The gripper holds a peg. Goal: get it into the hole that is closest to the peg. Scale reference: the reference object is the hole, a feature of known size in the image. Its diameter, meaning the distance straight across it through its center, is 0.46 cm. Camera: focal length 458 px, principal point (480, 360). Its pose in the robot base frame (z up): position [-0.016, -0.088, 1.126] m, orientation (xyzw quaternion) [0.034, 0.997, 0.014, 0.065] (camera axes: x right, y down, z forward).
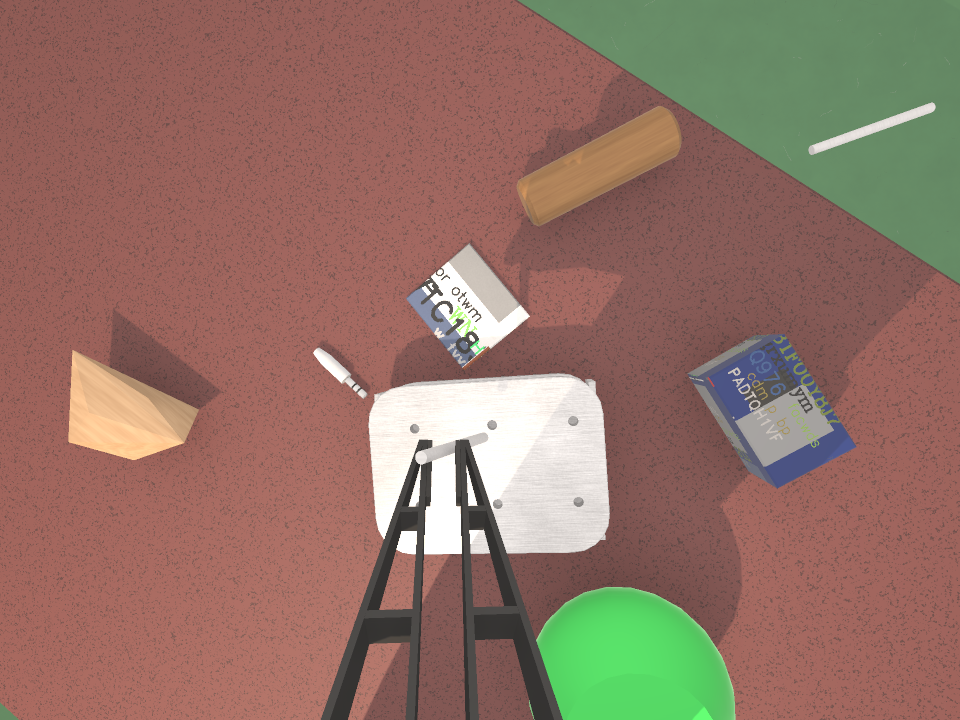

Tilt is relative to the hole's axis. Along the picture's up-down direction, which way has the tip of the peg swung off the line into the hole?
Downward
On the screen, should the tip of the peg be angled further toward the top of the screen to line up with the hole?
Yes
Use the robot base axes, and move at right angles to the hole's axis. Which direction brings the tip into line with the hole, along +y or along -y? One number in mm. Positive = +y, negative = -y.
-1.5
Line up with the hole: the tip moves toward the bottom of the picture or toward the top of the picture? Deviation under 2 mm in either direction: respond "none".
none
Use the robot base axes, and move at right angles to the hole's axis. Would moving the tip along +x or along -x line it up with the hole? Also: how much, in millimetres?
-x, 1.5 mm
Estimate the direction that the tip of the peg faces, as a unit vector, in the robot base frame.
[-0.26, 0.08, -0.96]
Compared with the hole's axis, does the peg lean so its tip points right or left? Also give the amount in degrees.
Right, 15 degrees
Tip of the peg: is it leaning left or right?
Right.
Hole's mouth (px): (492, 425)
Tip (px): (483, 437)
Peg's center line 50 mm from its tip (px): (423, 456)
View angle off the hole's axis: 12 degrees
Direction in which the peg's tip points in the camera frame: [0.38, 0.03, 0.92]
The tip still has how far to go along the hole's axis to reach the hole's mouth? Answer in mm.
Can't tell exactly when looking along the axis: probably 16 to 38 mm. A look from the side would settle it.
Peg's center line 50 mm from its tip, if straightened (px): (464, 469)
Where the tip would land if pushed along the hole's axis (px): (489, 428)
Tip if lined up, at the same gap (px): (487, 433)
